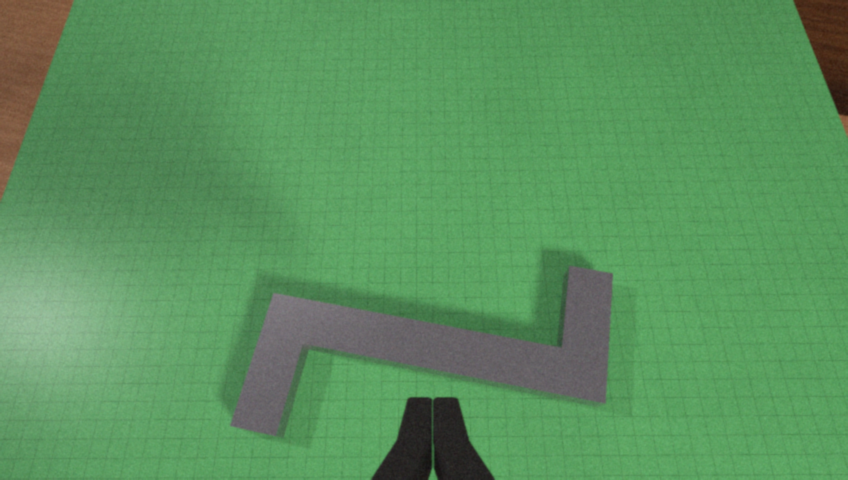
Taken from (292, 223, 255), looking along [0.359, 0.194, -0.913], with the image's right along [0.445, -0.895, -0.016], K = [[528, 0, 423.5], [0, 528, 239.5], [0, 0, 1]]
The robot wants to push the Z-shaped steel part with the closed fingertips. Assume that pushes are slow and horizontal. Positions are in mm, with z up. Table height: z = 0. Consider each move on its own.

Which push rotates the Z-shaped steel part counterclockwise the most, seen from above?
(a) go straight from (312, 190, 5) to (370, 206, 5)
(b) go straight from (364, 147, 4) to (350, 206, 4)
(a)
